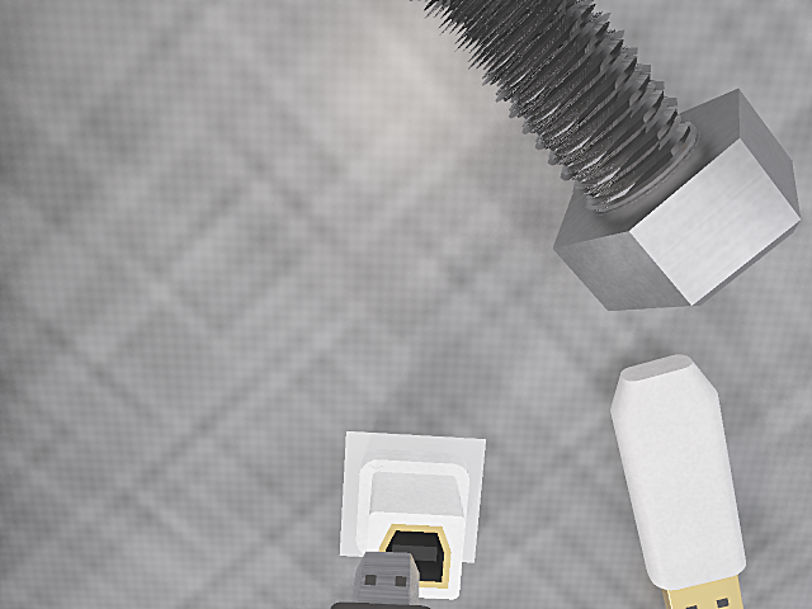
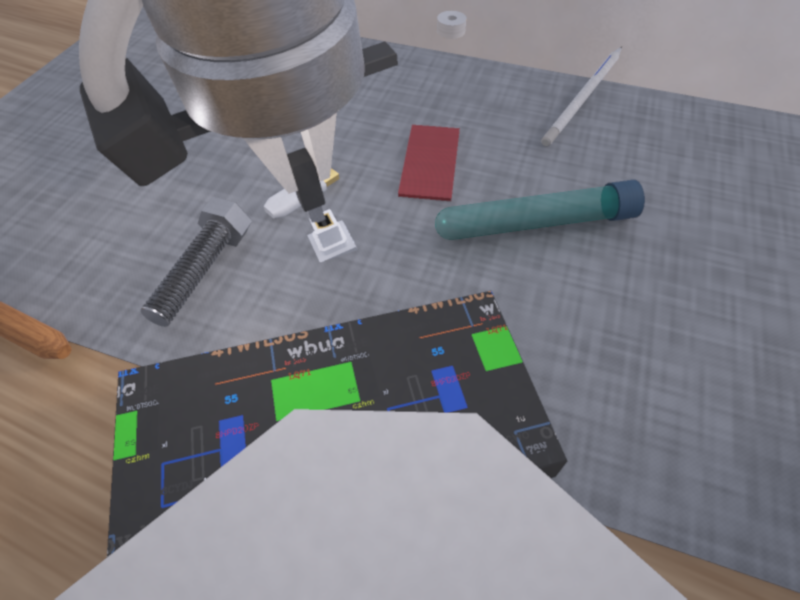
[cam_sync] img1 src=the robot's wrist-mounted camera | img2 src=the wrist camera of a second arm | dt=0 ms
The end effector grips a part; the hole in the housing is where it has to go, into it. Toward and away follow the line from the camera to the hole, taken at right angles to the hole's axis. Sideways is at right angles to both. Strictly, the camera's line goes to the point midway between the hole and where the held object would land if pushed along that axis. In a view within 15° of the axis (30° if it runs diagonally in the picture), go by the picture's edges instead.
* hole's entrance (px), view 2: [323, 221]
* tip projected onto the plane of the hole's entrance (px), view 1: [388, 536]
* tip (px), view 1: [387, 576]
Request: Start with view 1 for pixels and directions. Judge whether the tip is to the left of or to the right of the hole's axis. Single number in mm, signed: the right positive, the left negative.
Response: -4
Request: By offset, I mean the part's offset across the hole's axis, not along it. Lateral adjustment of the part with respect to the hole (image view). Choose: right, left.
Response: Right
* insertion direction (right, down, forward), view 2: [0.14, 0.53, 0.84]
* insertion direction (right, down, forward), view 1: [-0.02, -0.18, 0.98]
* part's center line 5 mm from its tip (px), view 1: [385, 603]
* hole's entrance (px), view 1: [414, 556]
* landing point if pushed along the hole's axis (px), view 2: [321, 228]
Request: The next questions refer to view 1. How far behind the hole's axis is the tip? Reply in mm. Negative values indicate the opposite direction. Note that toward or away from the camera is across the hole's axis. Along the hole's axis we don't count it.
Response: -3
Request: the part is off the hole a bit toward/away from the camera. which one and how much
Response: toward, 3 mm
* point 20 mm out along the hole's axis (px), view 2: [313, 196]
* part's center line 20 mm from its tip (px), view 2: [308, 190]
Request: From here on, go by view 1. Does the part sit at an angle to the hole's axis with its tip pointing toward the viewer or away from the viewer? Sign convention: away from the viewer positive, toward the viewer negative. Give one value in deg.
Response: -4
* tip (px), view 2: [316, 217]
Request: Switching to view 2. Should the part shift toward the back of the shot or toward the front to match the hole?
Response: Toward the back
